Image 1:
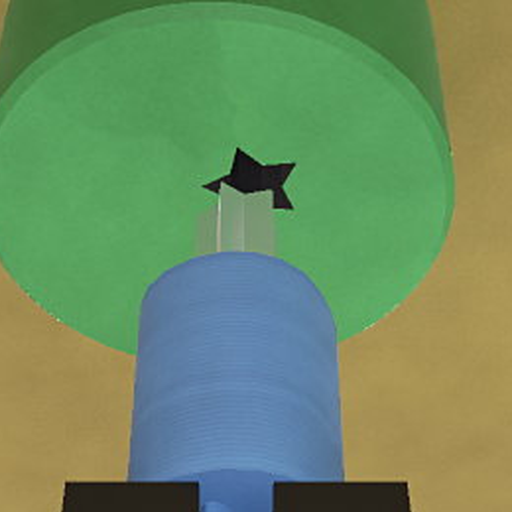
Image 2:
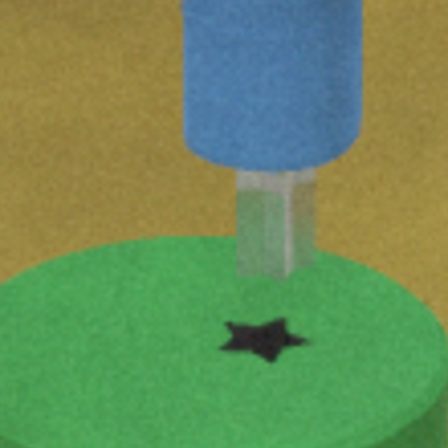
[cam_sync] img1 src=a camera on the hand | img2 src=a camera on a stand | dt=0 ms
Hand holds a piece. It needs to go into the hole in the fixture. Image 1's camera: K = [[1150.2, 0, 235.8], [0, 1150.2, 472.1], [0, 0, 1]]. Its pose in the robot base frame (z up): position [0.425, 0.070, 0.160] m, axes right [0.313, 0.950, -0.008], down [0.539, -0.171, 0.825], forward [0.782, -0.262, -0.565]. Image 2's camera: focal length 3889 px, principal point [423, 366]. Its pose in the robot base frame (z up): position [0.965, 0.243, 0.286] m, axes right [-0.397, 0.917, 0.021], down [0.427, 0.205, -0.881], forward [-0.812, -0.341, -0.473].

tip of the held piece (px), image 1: [239, 211]
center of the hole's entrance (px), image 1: [253, 186]
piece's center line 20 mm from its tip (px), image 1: [238, 322]
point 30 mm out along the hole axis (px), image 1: [253, 347]
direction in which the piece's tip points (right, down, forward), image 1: [0.01, -0.83, 0.56]
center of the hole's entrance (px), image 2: [262, 339]
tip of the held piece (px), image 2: [272, 265]
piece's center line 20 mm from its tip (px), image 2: [272, 135]
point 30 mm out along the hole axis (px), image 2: [262, 143]
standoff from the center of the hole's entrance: 9.3 mm
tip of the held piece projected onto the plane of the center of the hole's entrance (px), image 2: [272, 325]
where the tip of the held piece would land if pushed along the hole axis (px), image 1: [240, 164]
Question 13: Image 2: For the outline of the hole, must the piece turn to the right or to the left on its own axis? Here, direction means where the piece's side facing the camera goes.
left
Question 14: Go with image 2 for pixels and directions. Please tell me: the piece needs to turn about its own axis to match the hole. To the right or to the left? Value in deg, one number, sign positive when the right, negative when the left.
-6.6
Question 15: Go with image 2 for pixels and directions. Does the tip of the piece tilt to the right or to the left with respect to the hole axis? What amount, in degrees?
0.0°
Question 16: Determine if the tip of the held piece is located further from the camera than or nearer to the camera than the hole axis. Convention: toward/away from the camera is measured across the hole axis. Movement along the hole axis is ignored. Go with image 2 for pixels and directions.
further
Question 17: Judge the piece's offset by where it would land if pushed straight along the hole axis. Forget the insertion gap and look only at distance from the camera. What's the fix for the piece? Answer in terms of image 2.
Move it toward the camera.
